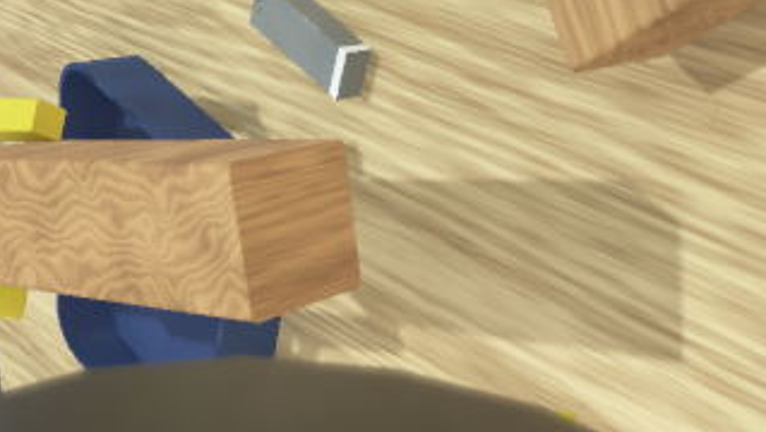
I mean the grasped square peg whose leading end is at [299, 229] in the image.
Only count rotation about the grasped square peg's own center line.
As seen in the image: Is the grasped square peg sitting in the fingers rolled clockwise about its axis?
no
